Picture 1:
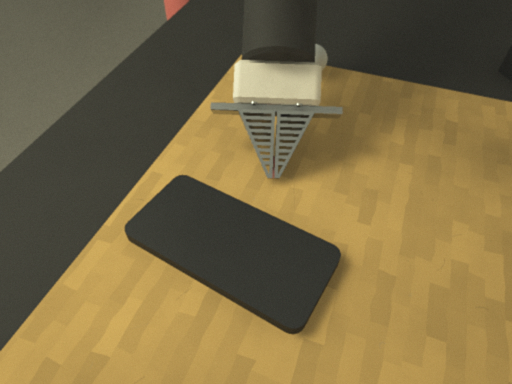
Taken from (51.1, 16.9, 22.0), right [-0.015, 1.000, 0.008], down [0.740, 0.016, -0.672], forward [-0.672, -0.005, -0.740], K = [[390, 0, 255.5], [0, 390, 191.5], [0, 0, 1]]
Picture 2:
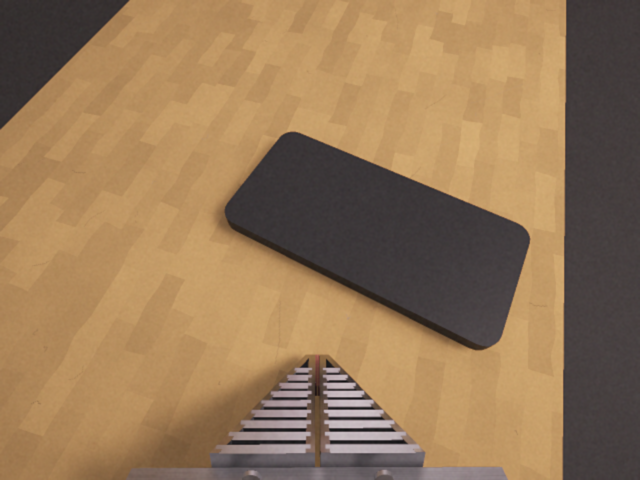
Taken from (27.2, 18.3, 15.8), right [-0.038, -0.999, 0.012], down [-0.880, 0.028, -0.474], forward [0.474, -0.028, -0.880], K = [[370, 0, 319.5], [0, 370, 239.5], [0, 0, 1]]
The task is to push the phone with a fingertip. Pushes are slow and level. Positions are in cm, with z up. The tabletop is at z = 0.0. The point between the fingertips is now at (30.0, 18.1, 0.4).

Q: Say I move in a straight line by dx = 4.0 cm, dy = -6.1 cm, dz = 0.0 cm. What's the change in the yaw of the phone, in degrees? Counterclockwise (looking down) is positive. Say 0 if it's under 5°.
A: 24

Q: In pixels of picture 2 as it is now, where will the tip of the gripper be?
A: (445, 265)

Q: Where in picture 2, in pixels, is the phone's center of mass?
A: (373, 226)

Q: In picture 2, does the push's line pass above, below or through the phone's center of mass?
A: Below it
